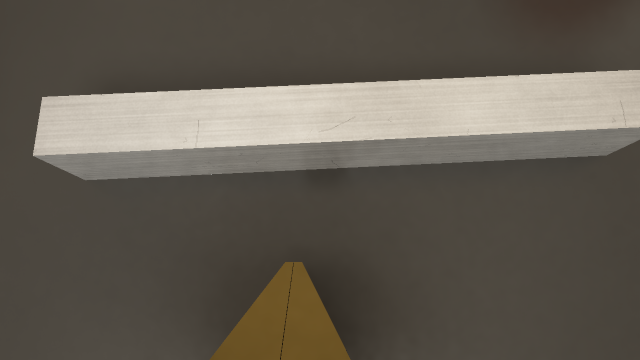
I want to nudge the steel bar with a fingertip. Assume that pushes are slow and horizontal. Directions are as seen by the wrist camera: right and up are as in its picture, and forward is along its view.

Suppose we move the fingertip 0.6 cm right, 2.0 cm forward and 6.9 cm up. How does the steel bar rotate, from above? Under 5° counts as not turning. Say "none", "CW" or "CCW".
CW

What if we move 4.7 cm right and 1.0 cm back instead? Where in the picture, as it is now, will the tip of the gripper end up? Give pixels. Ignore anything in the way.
(428, 282)

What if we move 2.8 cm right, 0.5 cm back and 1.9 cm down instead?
(371, 331)

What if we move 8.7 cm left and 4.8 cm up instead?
(59, 146)

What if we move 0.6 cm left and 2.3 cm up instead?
(278, 214)
